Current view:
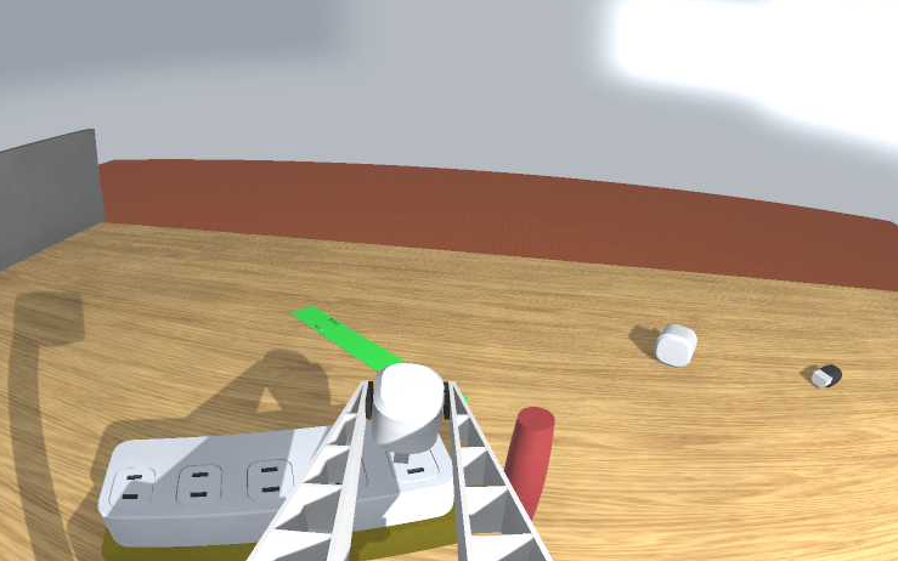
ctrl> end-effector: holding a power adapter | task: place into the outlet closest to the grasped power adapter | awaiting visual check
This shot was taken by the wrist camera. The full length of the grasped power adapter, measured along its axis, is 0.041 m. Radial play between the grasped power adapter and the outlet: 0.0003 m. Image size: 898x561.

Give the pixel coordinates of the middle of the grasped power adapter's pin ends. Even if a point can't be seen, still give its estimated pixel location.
(401, 451)
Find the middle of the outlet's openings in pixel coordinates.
(412, 461)
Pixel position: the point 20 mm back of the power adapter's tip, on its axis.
(405, 421)
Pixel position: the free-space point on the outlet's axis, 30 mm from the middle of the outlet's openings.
(413, 411)
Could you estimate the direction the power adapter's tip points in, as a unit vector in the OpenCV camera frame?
[-0.10, 0.86, 0.50]
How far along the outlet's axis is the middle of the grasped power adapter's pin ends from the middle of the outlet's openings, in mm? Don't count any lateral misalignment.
10.9 mm
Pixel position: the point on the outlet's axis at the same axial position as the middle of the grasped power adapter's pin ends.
(412, 444)
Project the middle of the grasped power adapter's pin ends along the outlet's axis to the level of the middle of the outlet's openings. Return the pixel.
(401, 468)
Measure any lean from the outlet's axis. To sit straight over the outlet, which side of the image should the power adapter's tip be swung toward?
Right
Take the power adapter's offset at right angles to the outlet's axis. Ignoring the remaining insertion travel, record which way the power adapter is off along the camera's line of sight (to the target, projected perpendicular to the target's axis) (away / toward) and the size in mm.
Toward, 4.8 mm
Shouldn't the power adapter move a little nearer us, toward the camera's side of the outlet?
No
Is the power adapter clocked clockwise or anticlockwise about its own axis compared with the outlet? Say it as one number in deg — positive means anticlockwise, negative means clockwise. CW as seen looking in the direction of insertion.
-15.6
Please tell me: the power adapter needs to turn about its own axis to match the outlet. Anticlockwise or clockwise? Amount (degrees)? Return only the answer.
Anticlockwise, 15.6°
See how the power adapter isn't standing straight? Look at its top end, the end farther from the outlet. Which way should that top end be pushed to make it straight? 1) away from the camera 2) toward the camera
1
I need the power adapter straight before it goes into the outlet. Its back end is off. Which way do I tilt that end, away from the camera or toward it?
Away from the camera.
